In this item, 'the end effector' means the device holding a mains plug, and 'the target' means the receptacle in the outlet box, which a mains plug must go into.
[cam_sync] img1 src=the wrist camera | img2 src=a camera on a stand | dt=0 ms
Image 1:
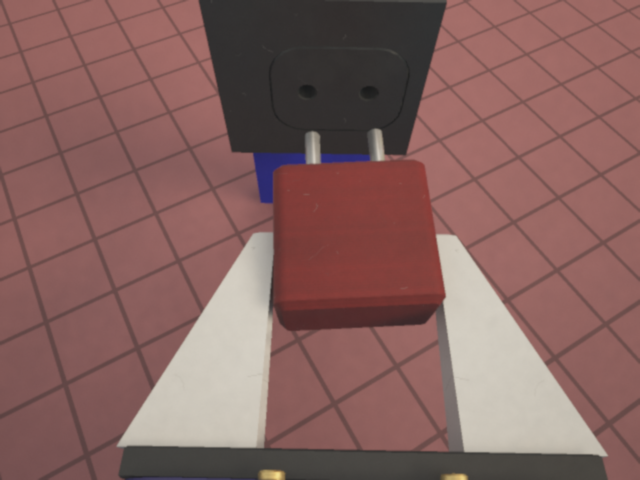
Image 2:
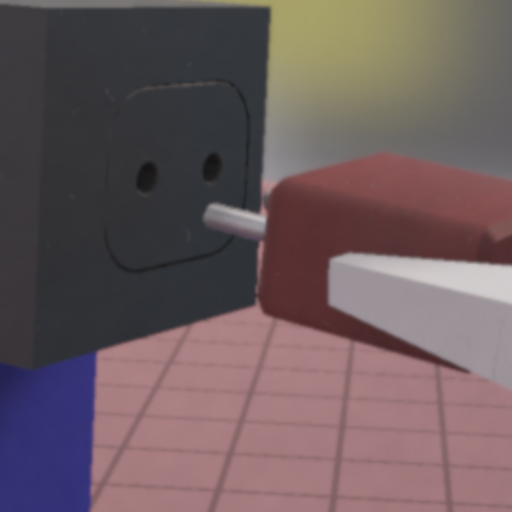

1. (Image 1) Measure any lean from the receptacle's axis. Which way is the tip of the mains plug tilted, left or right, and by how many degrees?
Left, 2.8 degrees
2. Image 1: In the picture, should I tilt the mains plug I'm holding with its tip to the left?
No
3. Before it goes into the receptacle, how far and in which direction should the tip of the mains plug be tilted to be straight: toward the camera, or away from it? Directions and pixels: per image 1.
5.4° away from the camera
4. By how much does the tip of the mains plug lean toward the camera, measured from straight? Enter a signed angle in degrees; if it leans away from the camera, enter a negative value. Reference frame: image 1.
5.4°
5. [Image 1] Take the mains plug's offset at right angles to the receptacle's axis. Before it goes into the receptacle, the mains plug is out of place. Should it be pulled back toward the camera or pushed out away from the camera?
Pulled back
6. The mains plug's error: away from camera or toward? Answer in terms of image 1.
Away from the camera.
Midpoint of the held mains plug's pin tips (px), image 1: [343, 133]
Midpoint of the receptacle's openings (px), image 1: [338, 93]
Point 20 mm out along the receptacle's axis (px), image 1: [338, 142]
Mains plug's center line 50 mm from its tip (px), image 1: [355, 289]
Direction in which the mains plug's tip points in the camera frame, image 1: [-0.05, -0.91, 0.42]
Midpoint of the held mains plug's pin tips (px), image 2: [239, 206]
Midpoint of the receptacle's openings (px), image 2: [181, 173]
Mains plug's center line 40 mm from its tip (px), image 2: [437, 257]
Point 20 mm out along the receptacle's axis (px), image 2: [271, 187]
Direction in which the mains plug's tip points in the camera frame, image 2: [-0.88, -0.17, 0.44]
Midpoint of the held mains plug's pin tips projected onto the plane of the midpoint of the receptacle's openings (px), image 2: [185, 198]
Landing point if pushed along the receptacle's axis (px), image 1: [342, 104]
